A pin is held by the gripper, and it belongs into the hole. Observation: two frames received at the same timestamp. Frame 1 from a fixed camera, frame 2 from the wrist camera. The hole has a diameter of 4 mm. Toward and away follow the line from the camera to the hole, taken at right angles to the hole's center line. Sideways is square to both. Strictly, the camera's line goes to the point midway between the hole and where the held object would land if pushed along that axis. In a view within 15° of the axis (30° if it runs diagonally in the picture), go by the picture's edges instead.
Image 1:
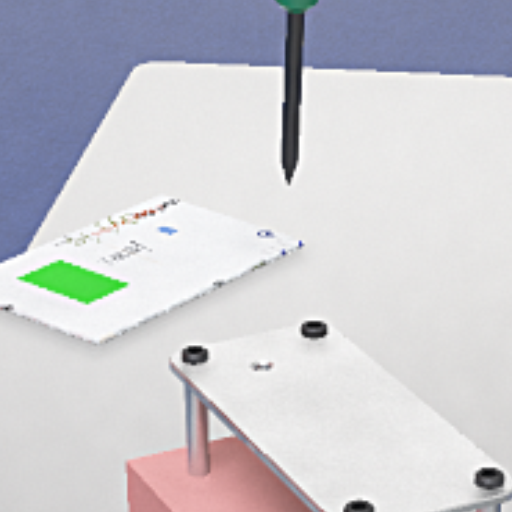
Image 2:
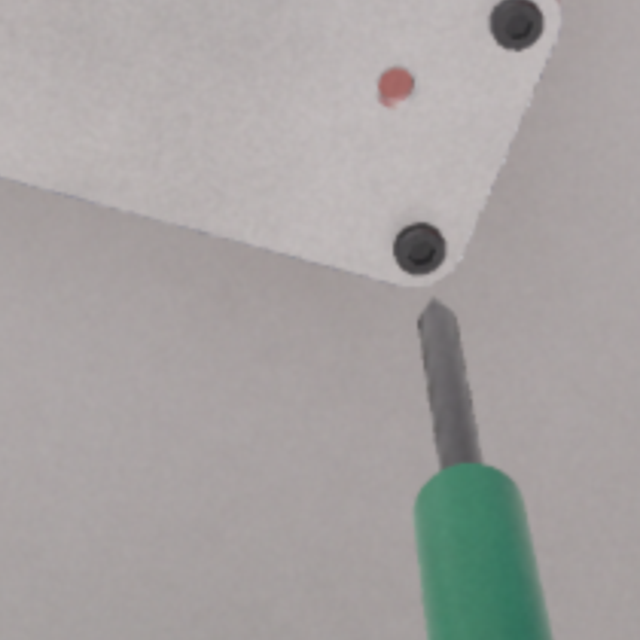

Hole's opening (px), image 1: [261, 365]
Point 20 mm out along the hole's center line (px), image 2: [434, 163]
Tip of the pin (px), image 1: [288, 184]
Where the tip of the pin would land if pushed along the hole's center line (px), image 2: [358, 126]
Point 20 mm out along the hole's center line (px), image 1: [260, 278]
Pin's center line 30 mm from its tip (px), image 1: [294, 50]
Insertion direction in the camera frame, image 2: [-0.21, -0.38, 0.90]
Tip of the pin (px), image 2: [433, 299]
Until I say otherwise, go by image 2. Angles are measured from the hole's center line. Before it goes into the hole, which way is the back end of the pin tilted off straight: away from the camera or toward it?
The back end is tilted 7° toward the camera.
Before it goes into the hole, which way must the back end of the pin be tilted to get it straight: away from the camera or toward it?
The back end must be tilted 7° away from the camera.
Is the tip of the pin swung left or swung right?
It's swung right.
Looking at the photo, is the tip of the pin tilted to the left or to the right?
To the right.
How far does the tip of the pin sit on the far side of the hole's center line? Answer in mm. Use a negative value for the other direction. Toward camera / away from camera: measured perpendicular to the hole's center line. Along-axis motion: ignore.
2
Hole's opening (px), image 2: [397, 87]
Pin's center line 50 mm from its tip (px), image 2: [478, 573]
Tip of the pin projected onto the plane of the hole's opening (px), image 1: [290, 365]
